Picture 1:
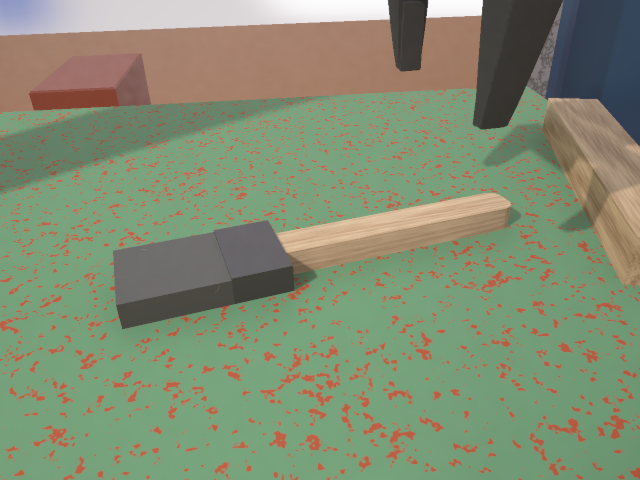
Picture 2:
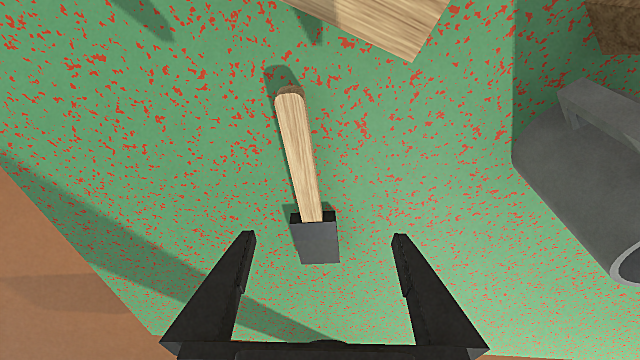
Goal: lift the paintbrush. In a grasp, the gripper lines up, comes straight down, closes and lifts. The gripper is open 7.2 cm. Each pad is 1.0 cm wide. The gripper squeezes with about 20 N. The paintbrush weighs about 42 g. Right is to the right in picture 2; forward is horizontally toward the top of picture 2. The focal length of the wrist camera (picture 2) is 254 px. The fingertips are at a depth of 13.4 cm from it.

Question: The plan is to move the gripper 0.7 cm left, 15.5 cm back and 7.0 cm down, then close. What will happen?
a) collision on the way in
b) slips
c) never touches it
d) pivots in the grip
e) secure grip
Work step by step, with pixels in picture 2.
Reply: Open fingertips: (285, 266) and (348, 267)
Their height above the table: 0.6 cm
Way in: clear.
Between the pads: nothing. They close 1.0 cm to the side of it.
Answer: c

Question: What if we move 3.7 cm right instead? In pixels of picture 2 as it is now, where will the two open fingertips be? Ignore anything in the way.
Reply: (325, 236) and (463, 238)

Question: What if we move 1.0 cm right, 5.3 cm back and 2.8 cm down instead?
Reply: (289, 247) and (385, 249)
